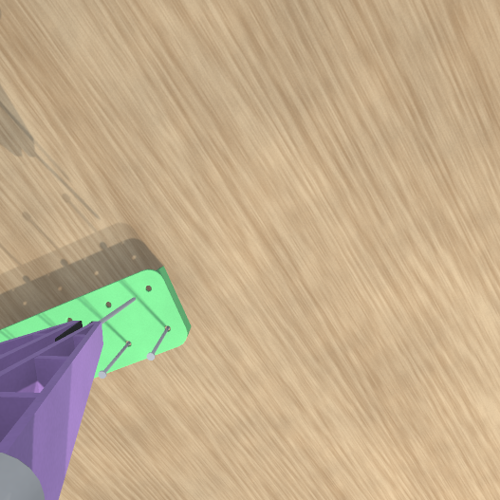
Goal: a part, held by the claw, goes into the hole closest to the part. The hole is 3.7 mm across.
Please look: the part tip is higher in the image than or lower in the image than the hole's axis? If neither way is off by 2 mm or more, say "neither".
neither
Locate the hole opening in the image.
[148, 288]
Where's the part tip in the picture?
[135, 297]
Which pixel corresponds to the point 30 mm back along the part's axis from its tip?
[113, 313]
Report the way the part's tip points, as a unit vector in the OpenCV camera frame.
[0.07, -0.29, 0.96]
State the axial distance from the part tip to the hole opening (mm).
28.9 mm
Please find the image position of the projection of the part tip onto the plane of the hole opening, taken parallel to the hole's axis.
[148, 287]
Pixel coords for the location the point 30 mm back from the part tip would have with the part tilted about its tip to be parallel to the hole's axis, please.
[116, 313]
